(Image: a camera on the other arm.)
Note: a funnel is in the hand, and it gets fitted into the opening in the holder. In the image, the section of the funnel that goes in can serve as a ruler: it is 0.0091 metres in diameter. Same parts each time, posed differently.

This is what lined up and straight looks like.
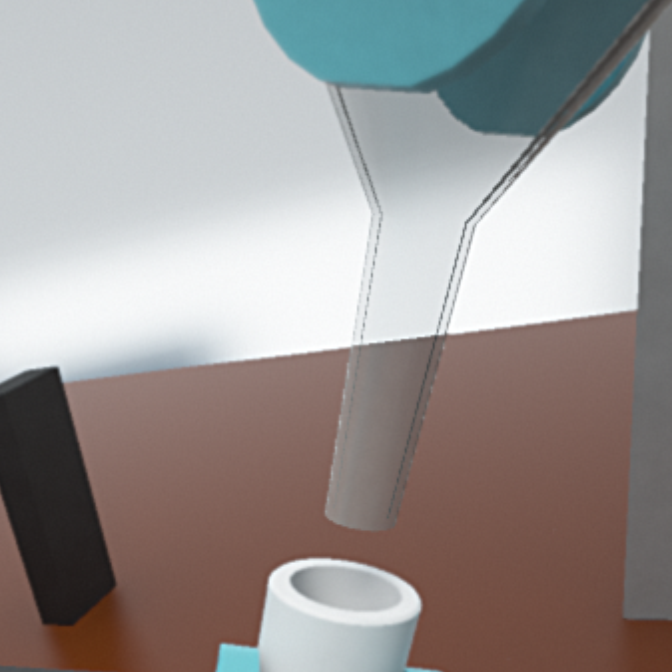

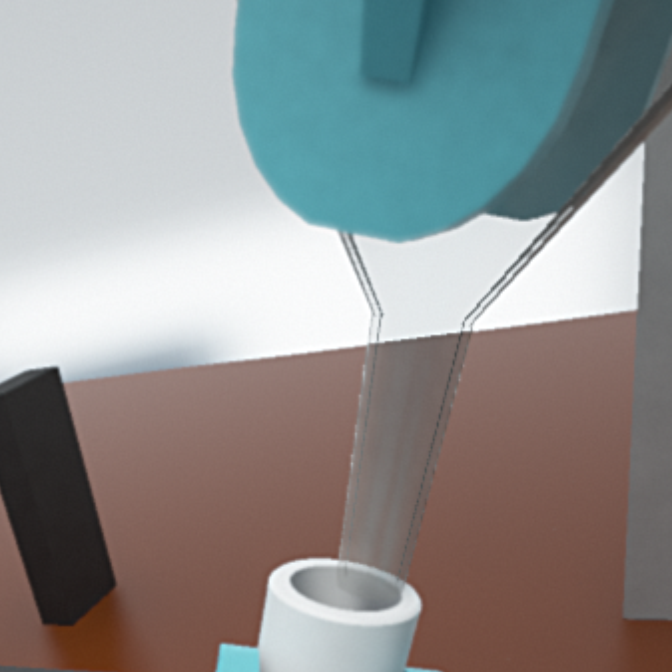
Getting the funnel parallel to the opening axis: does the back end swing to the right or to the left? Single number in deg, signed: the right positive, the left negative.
2

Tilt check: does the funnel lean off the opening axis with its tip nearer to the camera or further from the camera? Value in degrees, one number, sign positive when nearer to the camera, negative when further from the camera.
-7

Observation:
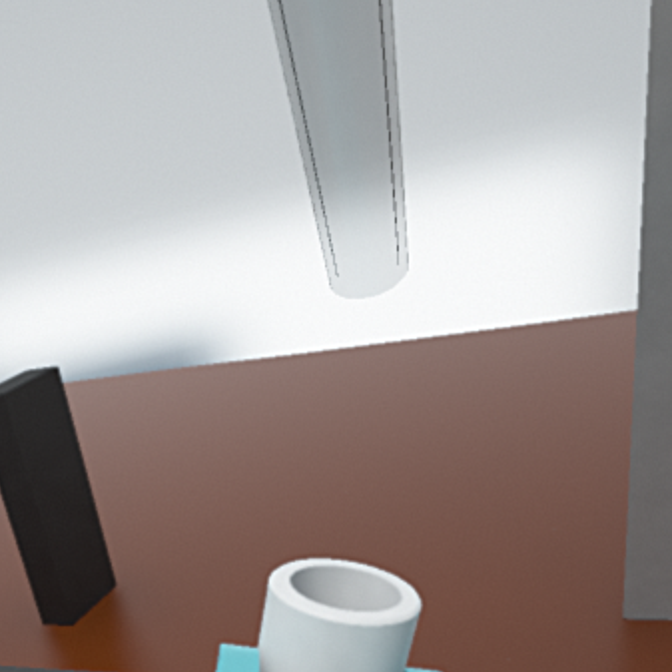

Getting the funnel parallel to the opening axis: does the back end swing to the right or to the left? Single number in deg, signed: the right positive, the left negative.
16

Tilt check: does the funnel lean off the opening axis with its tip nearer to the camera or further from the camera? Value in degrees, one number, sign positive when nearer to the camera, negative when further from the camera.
-30

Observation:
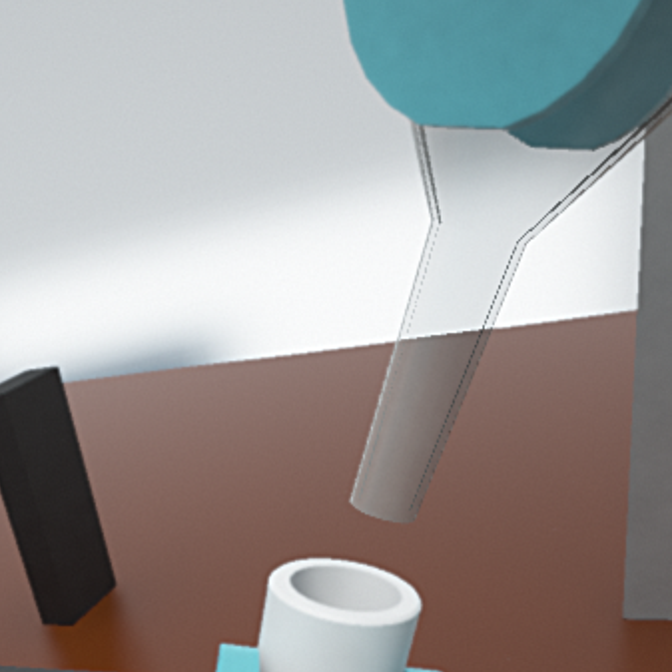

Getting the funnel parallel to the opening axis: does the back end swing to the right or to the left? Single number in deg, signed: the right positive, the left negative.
-6

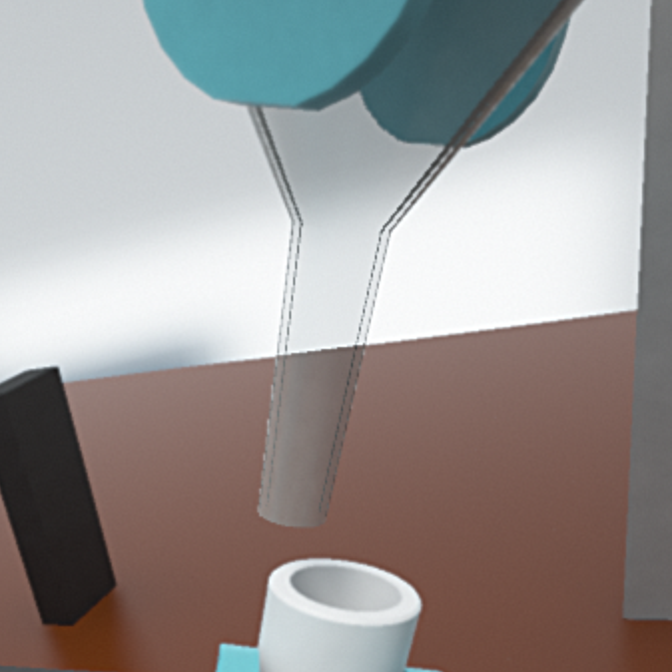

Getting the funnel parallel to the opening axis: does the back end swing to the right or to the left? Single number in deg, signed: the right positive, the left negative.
0

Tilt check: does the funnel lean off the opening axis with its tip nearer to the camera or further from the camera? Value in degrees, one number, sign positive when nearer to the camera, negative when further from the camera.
0
